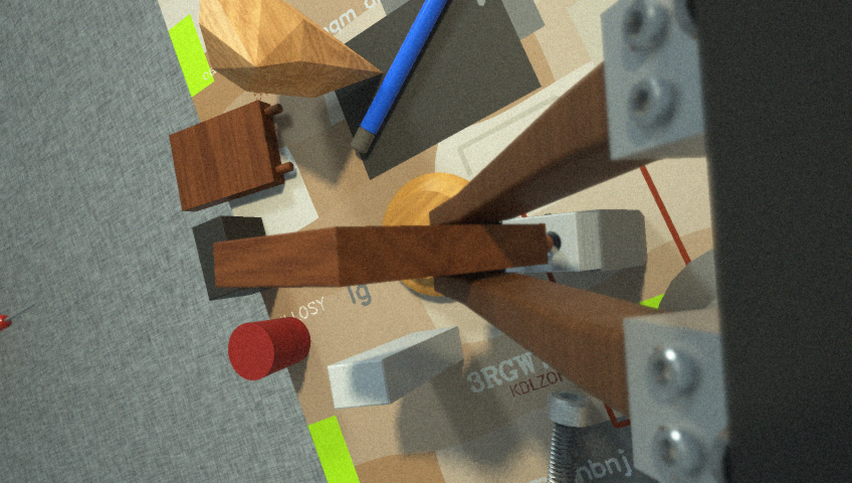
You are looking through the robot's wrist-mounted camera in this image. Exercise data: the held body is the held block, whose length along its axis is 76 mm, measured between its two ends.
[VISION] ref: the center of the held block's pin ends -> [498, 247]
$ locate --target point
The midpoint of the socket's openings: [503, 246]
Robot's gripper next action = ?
It's lined up and straight, so slide it straight in.
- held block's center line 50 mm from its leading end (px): [367, 255]
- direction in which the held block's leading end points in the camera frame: [0.69, -0.03, 0.72]
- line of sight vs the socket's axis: 36°
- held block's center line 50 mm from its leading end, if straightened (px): [367, 256]
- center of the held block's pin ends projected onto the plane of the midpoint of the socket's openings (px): [503, 246]
